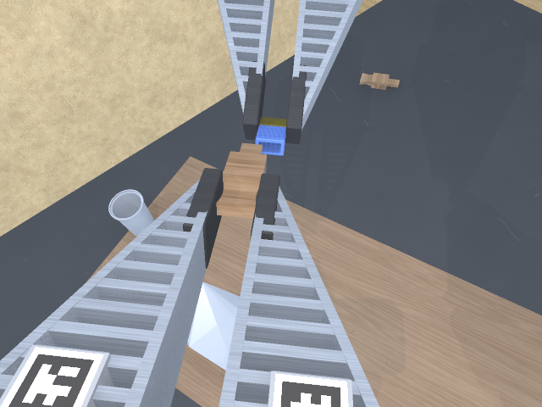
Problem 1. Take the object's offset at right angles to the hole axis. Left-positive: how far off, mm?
7 mm

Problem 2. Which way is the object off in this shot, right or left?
It's off to the left.

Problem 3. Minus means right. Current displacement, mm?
7 mm

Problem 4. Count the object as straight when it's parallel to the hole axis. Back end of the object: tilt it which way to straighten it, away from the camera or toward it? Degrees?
Toward the camera, 2°

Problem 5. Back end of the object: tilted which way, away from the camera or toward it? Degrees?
Away from the camera, 2°

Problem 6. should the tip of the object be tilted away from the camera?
yes
